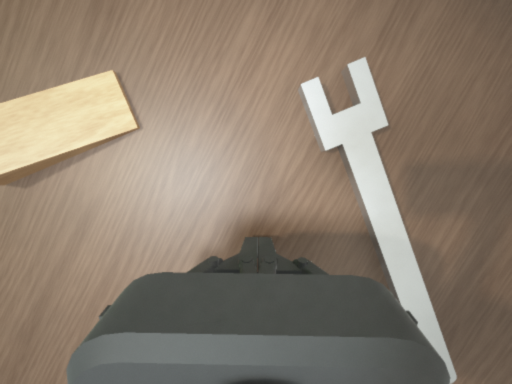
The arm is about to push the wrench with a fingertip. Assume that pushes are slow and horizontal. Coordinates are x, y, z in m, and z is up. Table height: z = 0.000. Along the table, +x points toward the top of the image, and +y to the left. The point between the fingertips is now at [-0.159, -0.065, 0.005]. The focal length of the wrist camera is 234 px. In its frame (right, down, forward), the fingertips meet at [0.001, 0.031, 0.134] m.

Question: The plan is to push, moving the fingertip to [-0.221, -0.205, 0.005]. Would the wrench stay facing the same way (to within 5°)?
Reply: No

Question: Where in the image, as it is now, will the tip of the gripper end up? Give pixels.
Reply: [494, 348]

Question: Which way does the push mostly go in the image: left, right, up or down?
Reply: right

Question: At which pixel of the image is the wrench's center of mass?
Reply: [383, 222]
